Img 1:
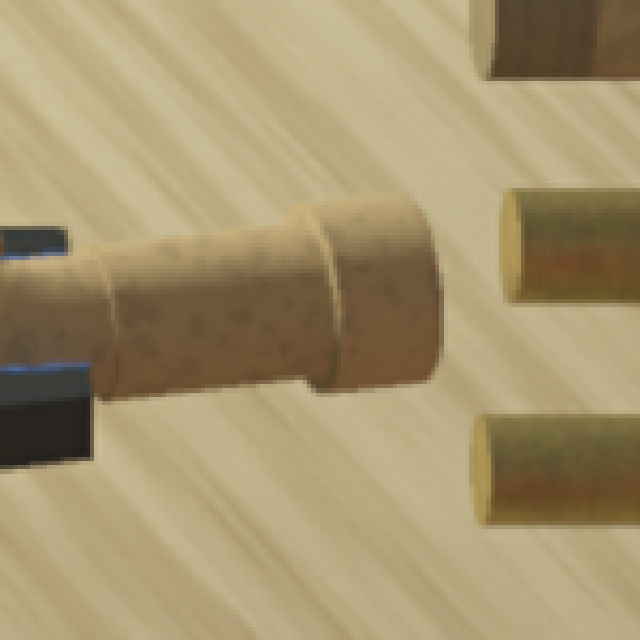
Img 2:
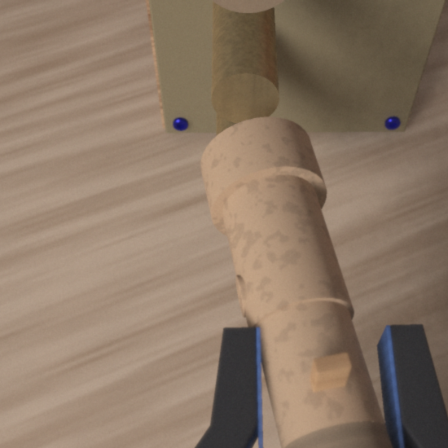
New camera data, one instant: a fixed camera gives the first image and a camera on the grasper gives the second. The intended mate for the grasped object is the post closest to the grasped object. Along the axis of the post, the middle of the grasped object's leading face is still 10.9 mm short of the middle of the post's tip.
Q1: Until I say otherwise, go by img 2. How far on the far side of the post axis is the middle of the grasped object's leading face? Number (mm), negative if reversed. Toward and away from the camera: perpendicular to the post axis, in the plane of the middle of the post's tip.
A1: 4.5

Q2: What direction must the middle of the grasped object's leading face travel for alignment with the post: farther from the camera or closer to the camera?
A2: closer

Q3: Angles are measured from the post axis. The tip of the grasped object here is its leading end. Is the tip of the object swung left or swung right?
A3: It's swung left.

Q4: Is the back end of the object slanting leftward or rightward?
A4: It slants rightward.
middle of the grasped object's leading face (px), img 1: [412, 287]
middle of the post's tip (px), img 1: [509, 246]
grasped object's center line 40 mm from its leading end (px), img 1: [71, 326]
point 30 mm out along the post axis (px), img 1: [244, 246]
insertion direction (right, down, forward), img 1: [1.00, 0.00, 0.00]
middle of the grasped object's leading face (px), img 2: [255, 157]
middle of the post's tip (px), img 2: [245, 99]
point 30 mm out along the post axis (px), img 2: [247, 225]
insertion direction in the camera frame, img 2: [-0.01, -0.87, 0.49]
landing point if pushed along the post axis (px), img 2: [254, 116]
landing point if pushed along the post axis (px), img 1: [508, 287]

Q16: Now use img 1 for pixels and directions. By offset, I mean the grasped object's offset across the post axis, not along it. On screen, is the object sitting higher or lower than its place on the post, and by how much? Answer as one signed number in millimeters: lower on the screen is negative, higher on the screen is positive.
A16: -4.7 mm

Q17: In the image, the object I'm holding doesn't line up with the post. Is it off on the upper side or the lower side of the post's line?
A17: lower
